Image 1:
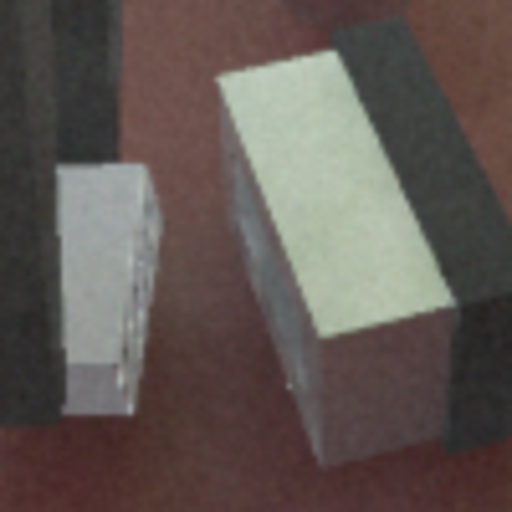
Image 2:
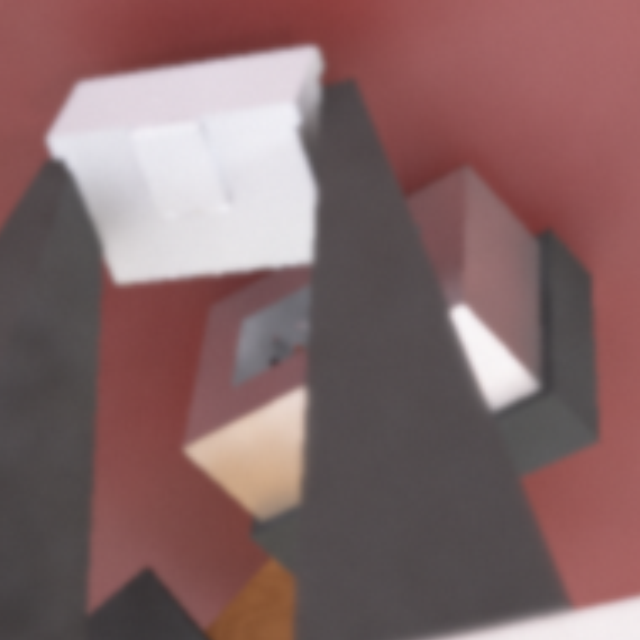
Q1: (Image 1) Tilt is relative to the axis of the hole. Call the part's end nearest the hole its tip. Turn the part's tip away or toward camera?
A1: away
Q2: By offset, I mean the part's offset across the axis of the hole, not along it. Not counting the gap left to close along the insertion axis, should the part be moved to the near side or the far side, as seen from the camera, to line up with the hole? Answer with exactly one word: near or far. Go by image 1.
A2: far
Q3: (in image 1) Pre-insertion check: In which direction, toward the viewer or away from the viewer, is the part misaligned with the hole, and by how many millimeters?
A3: Toward the viewer, 2.1 mm
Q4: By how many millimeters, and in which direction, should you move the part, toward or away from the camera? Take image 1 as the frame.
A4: 2.1 mm away from the camera
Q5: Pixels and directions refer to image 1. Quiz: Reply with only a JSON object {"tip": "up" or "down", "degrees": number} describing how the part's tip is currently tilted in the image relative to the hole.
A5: {"tip": "down", "degrees": 13}
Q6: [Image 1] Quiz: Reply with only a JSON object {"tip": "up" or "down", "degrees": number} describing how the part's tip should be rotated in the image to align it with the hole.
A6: {"tip": "up", "degrees": 13}
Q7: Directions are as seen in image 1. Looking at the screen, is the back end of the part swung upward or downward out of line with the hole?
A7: upward
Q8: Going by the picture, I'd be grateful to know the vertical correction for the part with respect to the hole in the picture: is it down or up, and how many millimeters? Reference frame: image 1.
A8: Down, 1.0 mm
